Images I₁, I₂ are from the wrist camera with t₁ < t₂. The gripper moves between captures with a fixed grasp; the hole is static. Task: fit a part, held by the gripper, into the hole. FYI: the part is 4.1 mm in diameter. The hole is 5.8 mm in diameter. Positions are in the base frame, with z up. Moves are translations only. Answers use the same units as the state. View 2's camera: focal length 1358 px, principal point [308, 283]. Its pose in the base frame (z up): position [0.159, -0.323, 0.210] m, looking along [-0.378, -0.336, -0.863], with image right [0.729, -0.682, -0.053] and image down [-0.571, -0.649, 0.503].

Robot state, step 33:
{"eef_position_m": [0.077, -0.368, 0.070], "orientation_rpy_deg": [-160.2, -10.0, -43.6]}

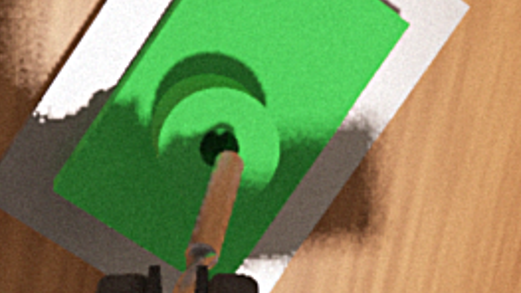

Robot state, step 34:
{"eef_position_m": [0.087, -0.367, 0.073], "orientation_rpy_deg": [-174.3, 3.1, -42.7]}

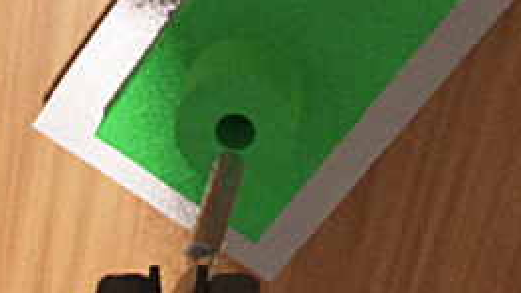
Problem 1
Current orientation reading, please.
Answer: [-174.3, 3.1, -42.7]
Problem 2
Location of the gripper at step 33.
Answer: [0.077, -0.368, 0.070]
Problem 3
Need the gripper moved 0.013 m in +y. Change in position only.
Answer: [0.000, 0.013, 0.000]
